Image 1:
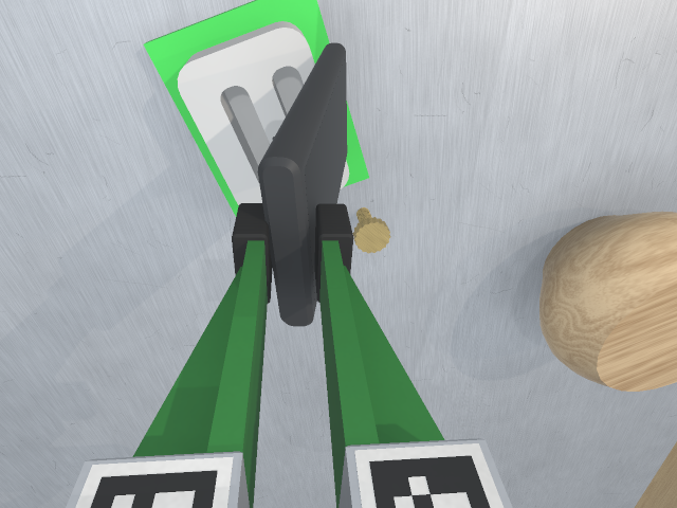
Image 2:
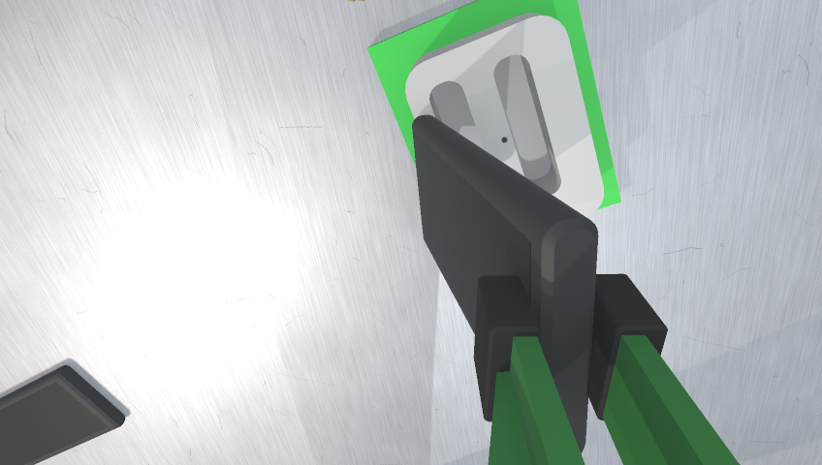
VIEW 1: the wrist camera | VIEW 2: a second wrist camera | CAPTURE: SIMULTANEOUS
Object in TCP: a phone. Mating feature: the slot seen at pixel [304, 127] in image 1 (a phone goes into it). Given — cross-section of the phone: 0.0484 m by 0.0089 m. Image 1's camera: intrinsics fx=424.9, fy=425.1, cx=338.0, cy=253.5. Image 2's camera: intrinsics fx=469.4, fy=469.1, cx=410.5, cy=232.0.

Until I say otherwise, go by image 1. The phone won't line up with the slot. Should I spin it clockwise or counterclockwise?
Spin it 16° counterclockwise.
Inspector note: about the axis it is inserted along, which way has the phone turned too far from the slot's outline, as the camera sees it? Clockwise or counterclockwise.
clockwise
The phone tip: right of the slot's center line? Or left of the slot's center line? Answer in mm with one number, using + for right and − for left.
16.1
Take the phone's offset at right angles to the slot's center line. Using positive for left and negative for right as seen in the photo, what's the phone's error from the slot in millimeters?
-16.1 mm
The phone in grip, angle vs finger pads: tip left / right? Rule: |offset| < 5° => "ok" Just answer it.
Right
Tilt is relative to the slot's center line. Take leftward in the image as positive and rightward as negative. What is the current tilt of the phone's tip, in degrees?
-15°
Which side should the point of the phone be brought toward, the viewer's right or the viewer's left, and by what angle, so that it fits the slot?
The viewer's left, 15°
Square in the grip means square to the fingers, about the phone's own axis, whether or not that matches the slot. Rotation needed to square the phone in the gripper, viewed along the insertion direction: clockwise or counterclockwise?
Clockwise
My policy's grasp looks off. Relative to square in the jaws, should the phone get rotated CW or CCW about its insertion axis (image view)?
CW
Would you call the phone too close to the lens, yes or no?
Yes
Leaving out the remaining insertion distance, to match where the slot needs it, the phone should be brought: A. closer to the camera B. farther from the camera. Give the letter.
B
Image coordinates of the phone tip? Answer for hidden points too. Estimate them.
(336, 105)
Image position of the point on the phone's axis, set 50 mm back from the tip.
(320, 156)
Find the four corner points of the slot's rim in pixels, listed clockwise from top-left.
(268, 72), (296, 62), (335, 174), (311, 183)
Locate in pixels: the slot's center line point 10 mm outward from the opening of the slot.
(306, 135)
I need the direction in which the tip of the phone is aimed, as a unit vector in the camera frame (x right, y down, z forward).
[0.10, -0.61, 0.78]
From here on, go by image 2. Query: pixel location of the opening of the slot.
(466, 153)
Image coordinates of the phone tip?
(429, 182)
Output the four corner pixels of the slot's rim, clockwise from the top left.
(425, 89), (458, 76), (504, 209), (473, 219)
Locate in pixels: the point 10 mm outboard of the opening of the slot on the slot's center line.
(468, 162)
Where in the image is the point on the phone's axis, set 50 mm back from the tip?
(470, 234)
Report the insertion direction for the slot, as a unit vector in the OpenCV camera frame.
[0.06, -0.45, 0.89]
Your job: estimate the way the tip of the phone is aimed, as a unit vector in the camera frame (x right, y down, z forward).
[-0.18, -0.37, 0.91]
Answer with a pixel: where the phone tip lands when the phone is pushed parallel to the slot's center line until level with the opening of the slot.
(429, 180)
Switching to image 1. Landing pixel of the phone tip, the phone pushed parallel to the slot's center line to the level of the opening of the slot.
(335, 104)
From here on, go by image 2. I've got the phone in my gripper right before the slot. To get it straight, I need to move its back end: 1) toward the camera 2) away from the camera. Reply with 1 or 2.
2
